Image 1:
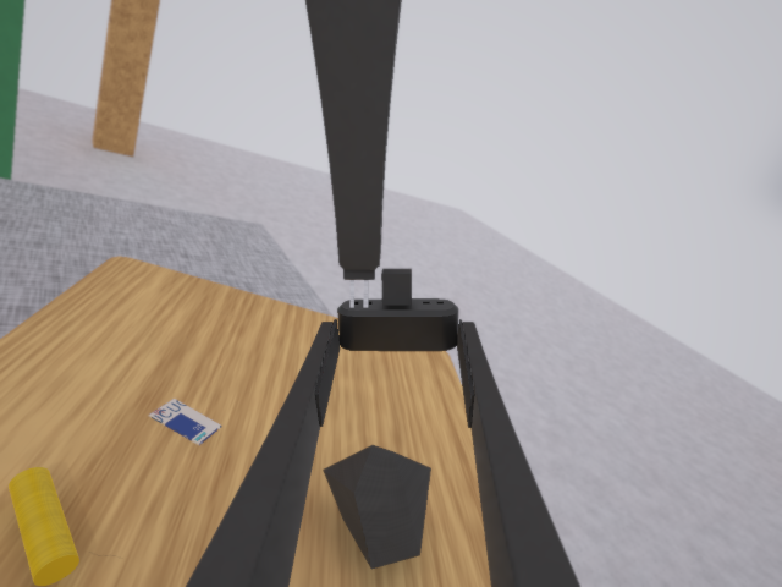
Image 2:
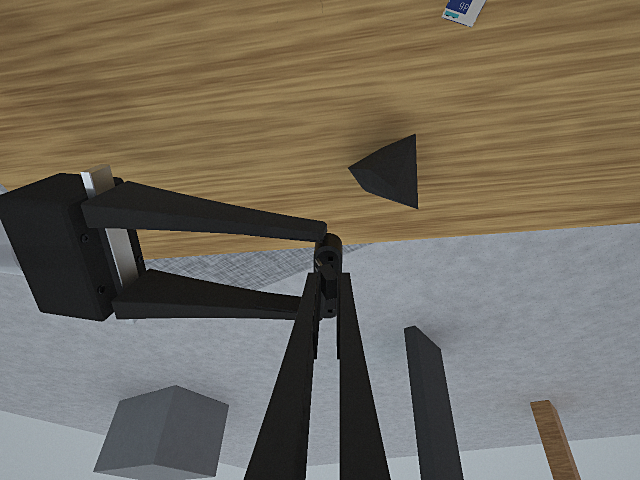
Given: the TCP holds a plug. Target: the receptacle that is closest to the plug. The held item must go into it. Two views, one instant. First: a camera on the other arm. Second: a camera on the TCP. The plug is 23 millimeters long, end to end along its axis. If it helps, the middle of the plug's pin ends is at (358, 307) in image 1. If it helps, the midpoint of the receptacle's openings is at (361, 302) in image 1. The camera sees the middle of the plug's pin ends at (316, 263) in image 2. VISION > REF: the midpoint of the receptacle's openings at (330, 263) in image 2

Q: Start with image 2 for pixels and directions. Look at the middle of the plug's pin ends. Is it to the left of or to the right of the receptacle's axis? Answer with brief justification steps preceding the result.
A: Tip at (316, 263), receptacle at (330, 263)
Gap along the axis ≈ 0.9 mm
Pushed straight in, it lands at (317, 262)
Its miss has a component of 13.9 px left
Scale that way ≈ 1.98 px/mm
Offset = 13.9 / 1.98 = 7.0 mm
So: left

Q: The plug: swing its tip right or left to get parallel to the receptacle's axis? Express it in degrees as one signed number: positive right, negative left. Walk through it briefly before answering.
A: Tip at (316, 263)
20 mm back along its center line: (330, 285)
If it were straight, that would be at (314, 286)
The difference has a component of 16.0 px right
At about 2.19 px/mm, that's 16.0 / 2.19 = 7.3 mm
Its rear end leans asin(7.3 / 20) = 21° that way, so its tip points left
So: 21

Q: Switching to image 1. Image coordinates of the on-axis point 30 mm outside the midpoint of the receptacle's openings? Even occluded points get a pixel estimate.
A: (358, 225)

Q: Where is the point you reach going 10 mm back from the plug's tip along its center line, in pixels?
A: (359, 280)

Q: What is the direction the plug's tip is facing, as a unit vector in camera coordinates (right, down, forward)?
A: [-0.01, 1.00, -0.01]

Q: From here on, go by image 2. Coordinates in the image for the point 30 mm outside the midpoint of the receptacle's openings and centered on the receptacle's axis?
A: (329, 299)

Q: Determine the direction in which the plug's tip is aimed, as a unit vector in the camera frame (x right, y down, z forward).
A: [-0.33, -0.44, 0.83]

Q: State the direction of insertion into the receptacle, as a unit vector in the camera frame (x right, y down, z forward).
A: [0.04, -0.46, 0.89]

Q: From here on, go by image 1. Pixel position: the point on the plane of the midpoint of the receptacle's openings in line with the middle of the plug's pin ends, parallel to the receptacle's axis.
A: (359, 310)
